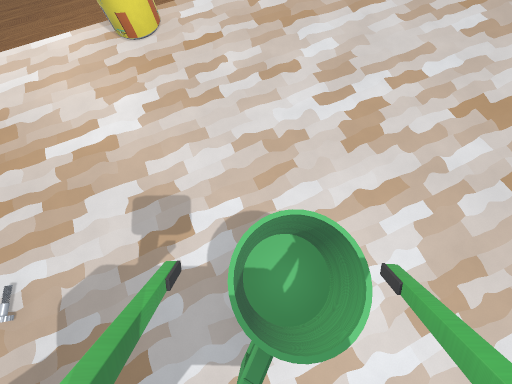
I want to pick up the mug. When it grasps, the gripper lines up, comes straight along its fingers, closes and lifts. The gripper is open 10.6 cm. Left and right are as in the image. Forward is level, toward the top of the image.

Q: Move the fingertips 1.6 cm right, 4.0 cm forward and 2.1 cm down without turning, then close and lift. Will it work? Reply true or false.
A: false

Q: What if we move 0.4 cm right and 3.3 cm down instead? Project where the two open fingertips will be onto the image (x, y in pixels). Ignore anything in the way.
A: (203, 267) and (362, 269)

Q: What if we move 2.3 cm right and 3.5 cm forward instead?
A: (227, 202) and (409, 204)

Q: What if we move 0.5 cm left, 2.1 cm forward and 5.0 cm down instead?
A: (198, 239) and (336, 240)
